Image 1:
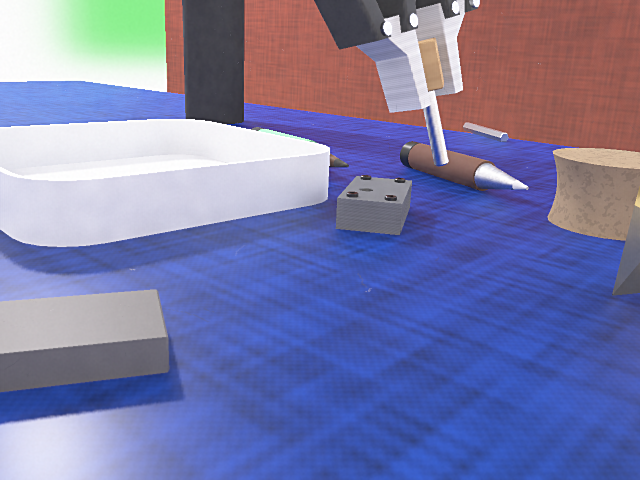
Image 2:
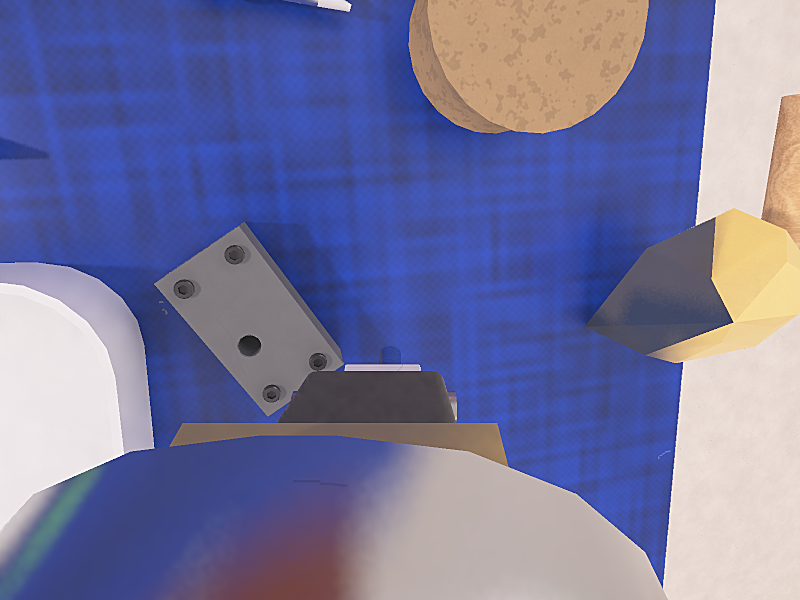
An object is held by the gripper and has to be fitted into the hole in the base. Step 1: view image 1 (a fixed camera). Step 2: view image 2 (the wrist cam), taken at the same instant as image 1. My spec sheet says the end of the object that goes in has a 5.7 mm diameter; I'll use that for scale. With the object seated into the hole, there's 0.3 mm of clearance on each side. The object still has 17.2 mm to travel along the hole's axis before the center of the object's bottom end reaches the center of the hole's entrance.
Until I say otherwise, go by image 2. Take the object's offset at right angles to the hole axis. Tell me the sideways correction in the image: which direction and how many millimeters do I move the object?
Left, 38 mm
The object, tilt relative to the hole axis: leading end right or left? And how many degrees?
Right, 11°
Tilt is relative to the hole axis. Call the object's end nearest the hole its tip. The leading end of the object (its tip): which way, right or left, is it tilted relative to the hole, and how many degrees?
Right, 11°
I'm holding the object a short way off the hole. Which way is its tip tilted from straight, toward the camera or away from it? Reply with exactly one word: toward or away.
toward
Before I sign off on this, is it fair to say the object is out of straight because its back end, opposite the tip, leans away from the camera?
Yes
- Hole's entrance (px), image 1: [366, 189]
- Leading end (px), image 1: [441, 164]
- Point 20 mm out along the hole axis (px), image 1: [369, 145]
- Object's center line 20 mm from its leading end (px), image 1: [432, 116]
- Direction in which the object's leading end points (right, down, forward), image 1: [0.25, 0.92, 0.32]
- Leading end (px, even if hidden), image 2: [390, 353]
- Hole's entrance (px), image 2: [249, 346]
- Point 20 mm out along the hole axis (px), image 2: [241, 372]
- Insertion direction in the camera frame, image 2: [-0.19, -0.24, 0.95]
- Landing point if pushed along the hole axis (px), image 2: [380, 333]
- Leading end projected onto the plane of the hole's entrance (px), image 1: [437, 206]
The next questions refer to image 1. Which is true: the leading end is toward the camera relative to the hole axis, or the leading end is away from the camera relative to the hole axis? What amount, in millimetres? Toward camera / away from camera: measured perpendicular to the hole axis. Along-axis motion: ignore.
Toward, 22 mm
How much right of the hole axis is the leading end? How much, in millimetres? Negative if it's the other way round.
+31
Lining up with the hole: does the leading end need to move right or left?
Left
